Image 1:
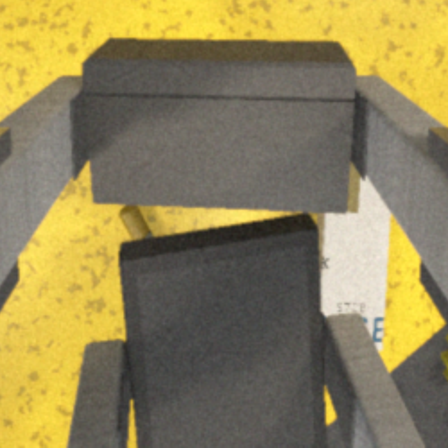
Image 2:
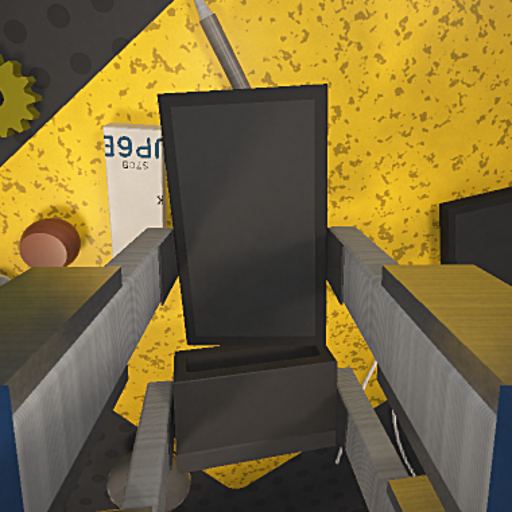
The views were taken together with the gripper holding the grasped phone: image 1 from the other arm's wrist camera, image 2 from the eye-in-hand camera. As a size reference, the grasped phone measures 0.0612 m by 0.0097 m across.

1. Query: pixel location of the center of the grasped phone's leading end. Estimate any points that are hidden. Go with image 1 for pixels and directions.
(219, 235)

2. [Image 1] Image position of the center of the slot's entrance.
(220, 186)

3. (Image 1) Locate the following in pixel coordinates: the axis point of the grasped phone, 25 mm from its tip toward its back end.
(224, 309)

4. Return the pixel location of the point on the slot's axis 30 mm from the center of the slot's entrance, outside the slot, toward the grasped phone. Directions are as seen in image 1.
(220, 266)

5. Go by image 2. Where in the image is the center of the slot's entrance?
(253, 355)

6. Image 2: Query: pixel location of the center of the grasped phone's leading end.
(255, 338)

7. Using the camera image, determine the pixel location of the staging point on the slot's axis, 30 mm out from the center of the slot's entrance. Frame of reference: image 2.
(253, 295)

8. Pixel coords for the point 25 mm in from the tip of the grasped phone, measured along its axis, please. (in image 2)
(252, 288)

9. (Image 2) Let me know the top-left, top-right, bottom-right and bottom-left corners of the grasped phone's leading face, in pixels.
(191, 330), (323, 330), (326, 345), (186, 345)

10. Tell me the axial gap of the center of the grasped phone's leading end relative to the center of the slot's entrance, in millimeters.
12.8 mm

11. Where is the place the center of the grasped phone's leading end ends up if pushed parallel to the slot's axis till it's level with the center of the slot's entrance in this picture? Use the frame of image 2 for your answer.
(255, 364)

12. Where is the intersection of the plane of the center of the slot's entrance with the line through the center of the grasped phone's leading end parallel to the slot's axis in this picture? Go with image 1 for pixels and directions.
(219, 198)

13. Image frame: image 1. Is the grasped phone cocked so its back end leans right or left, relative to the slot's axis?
Right

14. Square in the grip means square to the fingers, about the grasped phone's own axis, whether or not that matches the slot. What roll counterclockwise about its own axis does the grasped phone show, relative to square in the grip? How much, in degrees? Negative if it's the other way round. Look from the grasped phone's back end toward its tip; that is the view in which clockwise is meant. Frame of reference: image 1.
-3

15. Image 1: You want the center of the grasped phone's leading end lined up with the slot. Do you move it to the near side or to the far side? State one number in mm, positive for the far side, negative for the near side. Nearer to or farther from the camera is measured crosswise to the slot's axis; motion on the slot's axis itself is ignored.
6.0

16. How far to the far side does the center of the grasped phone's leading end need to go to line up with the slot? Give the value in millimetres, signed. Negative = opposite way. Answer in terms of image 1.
6.0

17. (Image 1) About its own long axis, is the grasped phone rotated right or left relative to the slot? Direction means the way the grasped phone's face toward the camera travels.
Right

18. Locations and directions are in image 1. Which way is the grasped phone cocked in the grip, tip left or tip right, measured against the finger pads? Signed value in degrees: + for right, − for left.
-3

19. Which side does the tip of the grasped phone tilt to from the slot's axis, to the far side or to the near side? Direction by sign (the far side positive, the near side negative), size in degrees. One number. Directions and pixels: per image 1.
7

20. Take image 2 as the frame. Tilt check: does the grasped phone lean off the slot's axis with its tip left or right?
Right

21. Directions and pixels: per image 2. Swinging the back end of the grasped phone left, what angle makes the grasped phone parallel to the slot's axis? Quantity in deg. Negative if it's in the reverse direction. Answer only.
-2

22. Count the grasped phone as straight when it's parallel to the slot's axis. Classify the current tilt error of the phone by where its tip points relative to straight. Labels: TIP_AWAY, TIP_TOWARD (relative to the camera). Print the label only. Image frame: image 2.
TIP_AWAY
